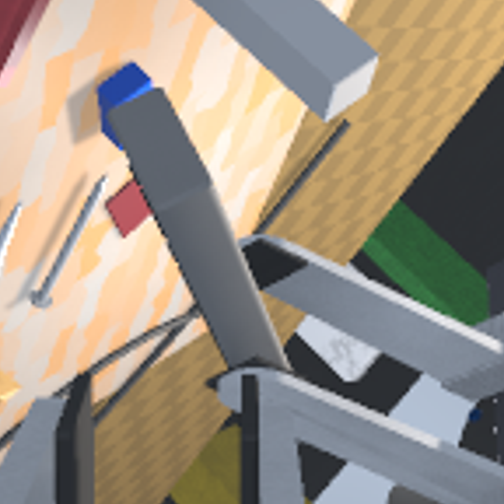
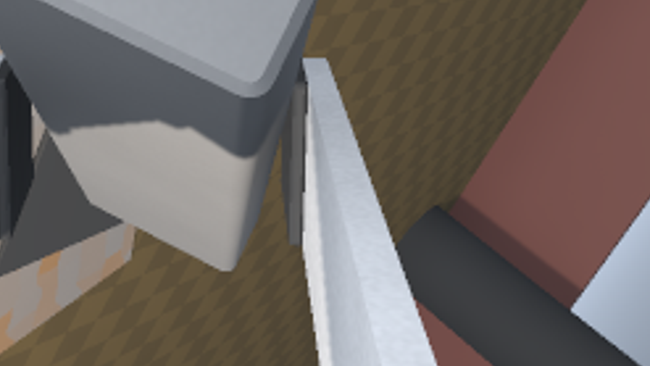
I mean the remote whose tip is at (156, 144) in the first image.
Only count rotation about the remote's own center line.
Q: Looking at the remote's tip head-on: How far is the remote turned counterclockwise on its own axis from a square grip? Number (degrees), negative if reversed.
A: +26
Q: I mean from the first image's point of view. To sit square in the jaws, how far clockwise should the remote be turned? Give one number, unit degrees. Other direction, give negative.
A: +26
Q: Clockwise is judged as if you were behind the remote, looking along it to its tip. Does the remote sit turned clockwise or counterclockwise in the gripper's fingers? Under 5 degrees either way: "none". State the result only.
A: Clockwise
